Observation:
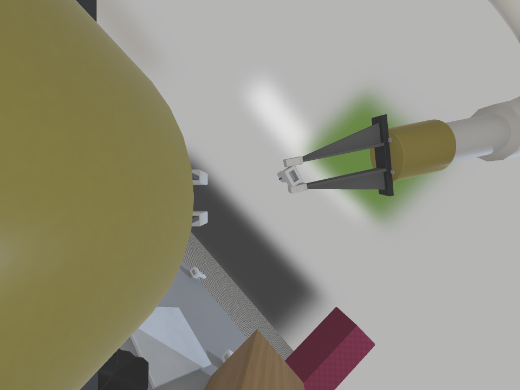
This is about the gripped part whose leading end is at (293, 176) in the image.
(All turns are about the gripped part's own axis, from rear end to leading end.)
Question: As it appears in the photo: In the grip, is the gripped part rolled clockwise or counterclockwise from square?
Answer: Counterclockwise
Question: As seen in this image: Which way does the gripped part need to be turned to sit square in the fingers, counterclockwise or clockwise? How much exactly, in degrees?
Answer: 18° clockwise
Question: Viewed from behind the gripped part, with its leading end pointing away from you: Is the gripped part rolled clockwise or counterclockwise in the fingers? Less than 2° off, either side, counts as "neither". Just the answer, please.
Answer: Clockwise
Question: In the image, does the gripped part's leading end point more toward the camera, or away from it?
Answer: Toward
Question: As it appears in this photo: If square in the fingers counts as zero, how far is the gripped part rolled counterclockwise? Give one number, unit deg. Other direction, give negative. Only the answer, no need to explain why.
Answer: 18
